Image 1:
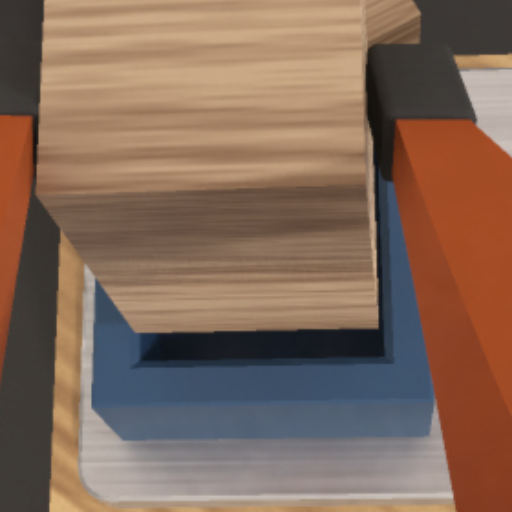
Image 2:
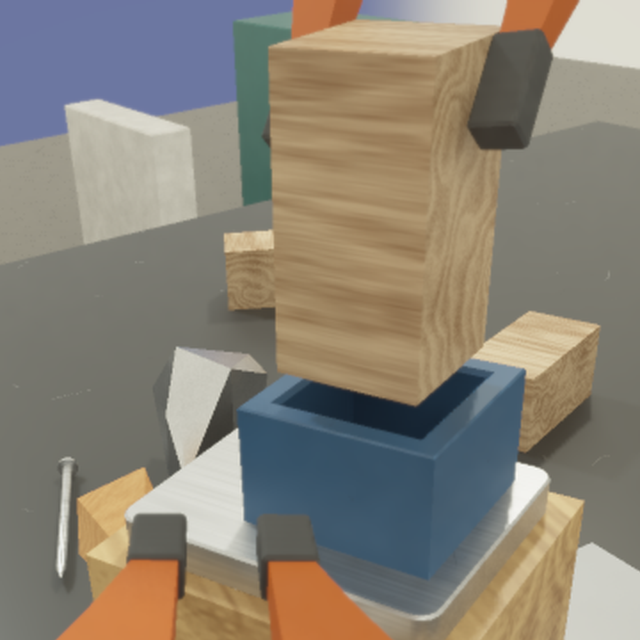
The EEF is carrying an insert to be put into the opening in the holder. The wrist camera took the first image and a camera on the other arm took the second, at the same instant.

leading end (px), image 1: [255, 212]
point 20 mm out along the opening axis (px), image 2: [386, 283]
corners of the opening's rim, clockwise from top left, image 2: [277, 401], [354, 345], [487, 373], [419, 436]
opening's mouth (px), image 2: [384, 387]
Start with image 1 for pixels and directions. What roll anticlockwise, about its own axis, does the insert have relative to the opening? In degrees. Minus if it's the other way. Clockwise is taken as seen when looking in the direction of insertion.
0
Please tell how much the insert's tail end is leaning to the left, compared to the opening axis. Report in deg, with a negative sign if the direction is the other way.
1
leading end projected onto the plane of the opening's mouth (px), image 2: [381, 389]
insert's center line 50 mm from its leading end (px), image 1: [204, 51]
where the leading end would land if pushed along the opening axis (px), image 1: [259, 227]
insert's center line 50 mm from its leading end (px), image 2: [391, 60]
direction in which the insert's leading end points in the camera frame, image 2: [0.05, 0.83, 0.55]
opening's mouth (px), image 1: [259, 237]
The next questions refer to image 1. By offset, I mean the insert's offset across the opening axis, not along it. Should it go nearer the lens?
Yes
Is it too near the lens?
No
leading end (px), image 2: [381, 359]
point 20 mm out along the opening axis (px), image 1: [246, 187]
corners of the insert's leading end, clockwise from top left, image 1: [140, 105], [371, 97], [378, 327], [135, 333]
